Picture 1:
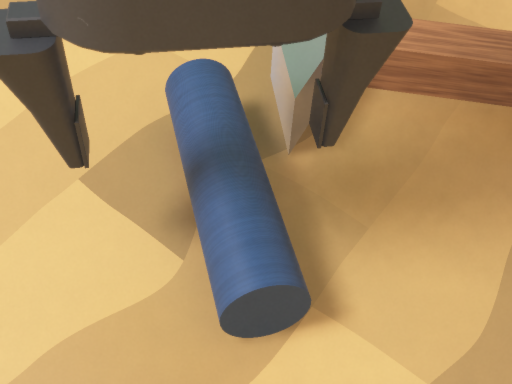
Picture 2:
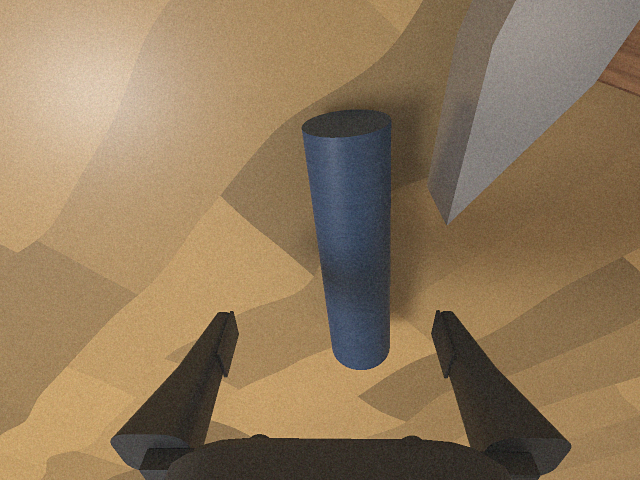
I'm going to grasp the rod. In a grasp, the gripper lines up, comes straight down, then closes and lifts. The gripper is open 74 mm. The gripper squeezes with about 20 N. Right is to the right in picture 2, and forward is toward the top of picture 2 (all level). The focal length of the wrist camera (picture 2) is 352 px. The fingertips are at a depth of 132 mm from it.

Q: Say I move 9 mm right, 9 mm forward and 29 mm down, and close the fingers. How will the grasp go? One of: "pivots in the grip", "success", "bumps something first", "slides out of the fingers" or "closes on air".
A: success
